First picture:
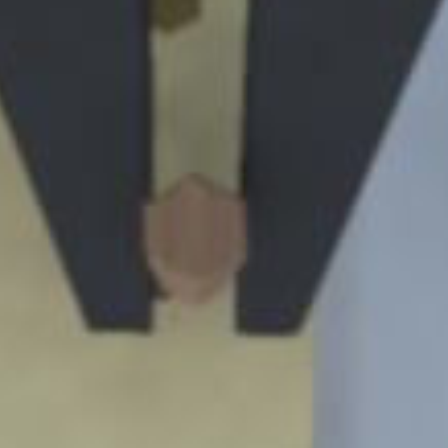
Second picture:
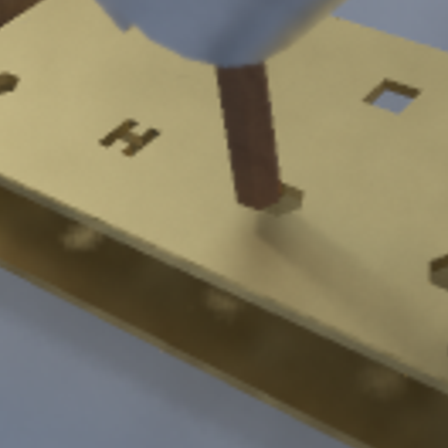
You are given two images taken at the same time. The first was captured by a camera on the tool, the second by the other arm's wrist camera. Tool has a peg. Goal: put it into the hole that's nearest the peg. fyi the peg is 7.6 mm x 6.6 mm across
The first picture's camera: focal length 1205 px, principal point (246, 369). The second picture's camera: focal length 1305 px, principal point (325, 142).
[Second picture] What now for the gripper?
Turn the peg 4 degrees clockwise, as seen from its top. Shift the peg 3 mm right and 2 mm to the far side. Then guide it straight in.

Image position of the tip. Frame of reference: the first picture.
(195, 274)

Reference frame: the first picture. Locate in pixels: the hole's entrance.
(163, 268)

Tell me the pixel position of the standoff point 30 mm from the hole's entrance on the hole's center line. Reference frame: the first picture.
(155, 251)

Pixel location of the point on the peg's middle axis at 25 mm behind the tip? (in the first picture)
(195, 261)

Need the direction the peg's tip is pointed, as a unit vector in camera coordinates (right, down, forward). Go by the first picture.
[-0.04, -0.03, 1.00]

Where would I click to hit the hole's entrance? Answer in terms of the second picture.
(280, 199)

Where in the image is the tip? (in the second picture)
(259, 196)

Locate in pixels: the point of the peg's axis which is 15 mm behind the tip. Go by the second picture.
(248, 117)

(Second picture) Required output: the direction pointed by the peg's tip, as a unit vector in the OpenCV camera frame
[0.08, 0.79, 0.61]

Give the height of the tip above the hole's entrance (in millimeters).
3 mm

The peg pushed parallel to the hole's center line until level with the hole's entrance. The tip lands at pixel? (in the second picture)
(261, 211)

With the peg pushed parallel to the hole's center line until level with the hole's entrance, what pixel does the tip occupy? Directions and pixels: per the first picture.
(195, 275)
